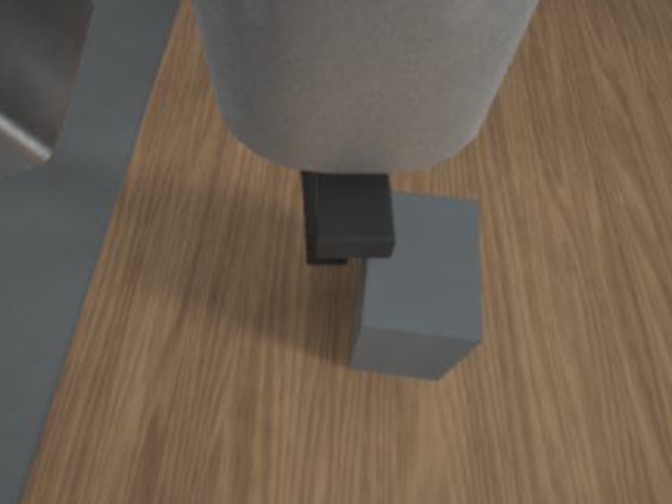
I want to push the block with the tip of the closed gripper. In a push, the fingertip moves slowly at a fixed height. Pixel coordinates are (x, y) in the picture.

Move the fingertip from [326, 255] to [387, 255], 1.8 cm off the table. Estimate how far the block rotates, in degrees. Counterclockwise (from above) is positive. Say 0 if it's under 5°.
-30
